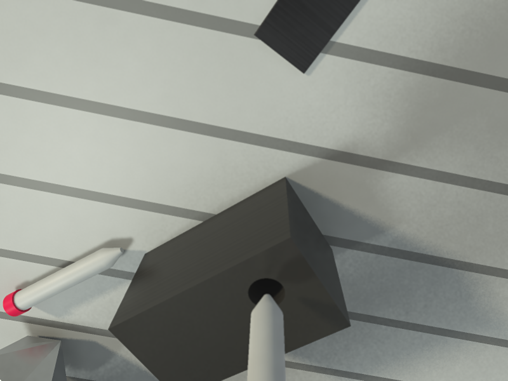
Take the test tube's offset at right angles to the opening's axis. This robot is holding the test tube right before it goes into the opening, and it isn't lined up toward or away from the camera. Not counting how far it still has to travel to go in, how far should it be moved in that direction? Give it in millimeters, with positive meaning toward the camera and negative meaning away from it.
-3.7 mm

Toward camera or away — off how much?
3.7 mm toward the camera.

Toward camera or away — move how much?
3.7 mm away from the camera.
